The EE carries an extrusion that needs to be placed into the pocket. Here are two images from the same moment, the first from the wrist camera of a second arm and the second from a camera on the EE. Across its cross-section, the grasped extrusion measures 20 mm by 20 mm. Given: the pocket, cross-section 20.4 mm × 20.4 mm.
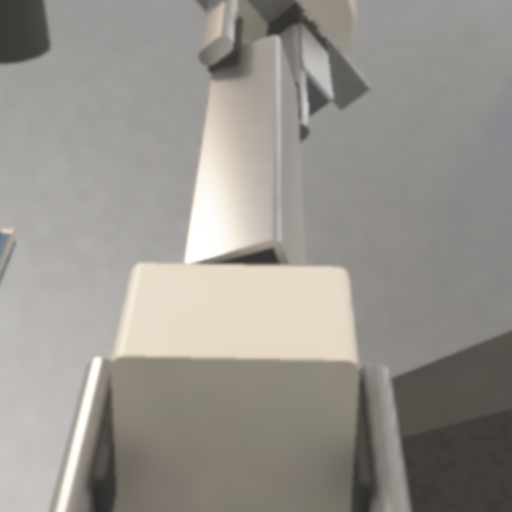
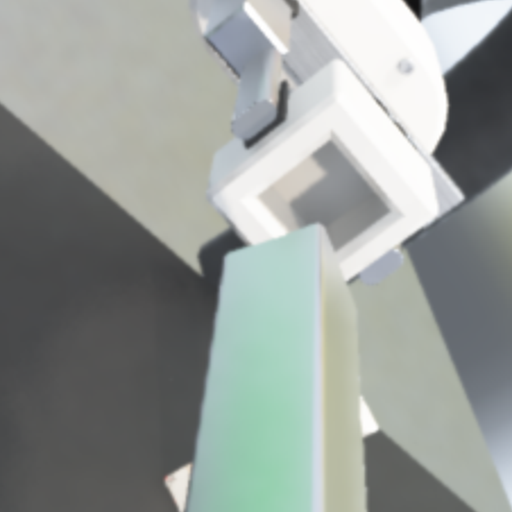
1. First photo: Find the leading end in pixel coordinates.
[245, 293]

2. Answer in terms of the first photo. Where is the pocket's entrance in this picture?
[236, 355]

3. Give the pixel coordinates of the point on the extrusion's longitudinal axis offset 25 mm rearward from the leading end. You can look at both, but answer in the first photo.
[248, 229]

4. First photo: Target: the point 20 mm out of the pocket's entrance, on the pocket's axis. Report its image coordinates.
[240, 288]

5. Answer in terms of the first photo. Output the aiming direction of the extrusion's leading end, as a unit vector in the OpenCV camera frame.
[-0.01, 0.42, -0.91]

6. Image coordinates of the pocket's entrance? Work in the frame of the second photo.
[322, 207]

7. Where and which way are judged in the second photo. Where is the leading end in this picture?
[290, 284]

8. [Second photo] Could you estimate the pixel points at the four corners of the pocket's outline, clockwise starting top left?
[253, 200], [330, 141], [391, 214], [315, 271]

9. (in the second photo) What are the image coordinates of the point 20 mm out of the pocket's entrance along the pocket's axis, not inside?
[322, 245]

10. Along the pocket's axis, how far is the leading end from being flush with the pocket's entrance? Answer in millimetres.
29.4 mm

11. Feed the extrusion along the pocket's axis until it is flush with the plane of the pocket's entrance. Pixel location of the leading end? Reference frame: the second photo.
[293, 225]

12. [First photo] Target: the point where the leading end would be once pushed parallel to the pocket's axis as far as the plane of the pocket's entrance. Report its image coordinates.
[240, 391]

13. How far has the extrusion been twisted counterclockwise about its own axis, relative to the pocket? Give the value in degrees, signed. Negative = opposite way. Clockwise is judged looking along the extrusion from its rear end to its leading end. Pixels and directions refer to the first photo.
-19

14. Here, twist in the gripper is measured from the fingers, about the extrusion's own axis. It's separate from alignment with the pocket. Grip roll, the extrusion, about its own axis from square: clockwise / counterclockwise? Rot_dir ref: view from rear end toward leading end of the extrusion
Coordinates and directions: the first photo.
Counterclockwise

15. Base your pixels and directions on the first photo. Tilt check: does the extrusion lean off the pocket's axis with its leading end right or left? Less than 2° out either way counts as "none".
none

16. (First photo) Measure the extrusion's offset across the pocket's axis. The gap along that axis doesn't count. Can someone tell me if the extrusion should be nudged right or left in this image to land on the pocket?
It should be nudged left.

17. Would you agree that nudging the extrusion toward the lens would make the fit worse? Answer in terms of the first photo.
No

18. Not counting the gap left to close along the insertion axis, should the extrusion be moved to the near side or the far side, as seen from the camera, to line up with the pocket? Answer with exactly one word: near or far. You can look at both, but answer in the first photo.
near
